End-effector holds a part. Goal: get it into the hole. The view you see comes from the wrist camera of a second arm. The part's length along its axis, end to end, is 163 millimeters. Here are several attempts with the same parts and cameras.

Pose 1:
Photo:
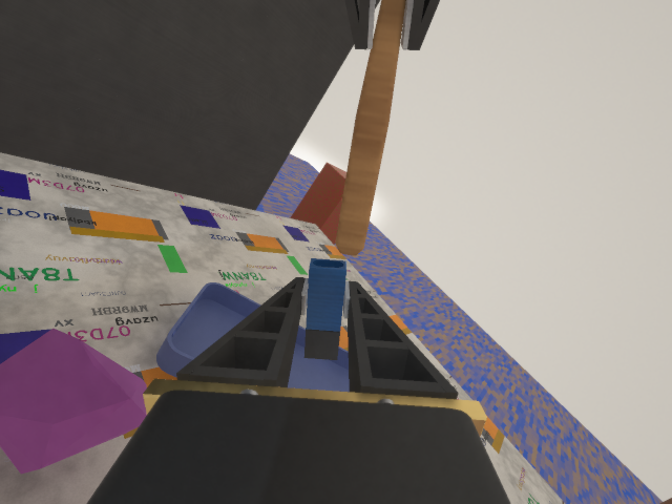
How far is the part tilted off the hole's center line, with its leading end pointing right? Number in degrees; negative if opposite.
-4
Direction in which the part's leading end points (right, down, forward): [-0.15, 0.92, 0.36]
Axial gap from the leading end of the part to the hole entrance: 0.64 cm

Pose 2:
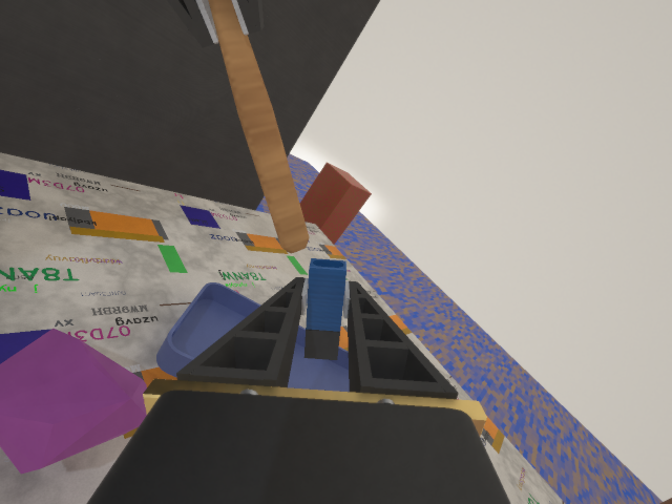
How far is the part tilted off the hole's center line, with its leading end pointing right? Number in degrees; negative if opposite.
18
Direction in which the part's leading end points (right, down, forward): [0.23, 0.90, 0.36]
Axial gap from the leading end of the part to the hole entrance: 0.80 cm

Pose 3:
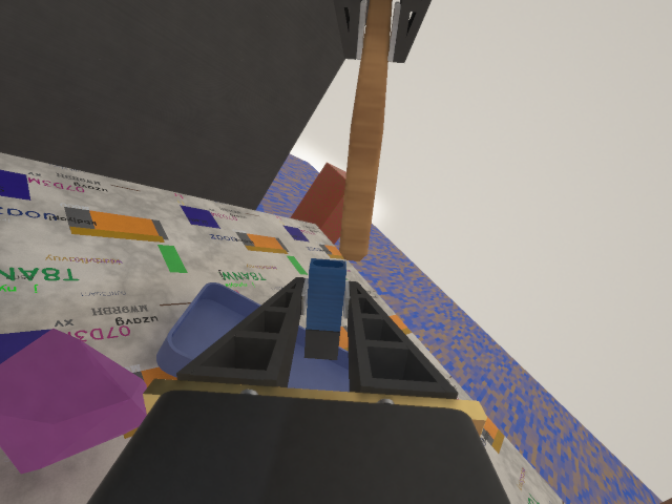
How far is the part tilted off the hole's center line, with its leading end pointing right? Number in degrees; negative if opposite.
0
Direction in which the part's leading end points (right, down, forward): [-0.08, 0.93, 0.36]
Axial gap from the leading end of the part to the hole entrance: 0.25 cm
